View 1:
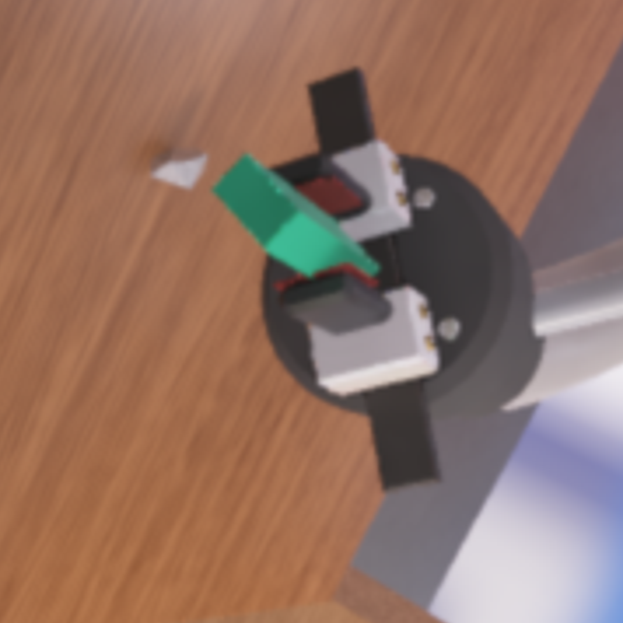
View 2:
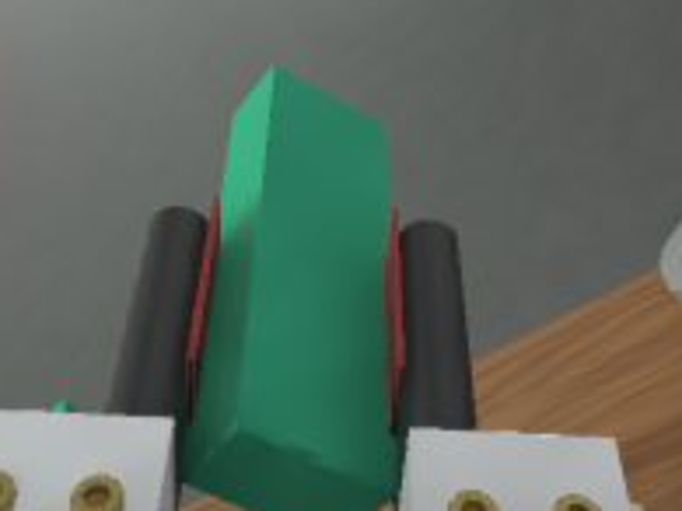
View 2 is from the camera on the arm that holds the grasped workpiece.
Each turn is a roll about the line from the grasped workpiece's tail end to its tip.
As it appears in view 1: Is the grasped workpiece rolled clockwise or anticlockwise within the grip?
Anticlockwise
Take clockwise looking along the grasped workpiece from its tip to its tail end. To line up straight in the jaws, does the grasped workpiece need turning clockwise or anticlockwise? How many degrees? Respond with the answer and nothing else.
31° clockwise
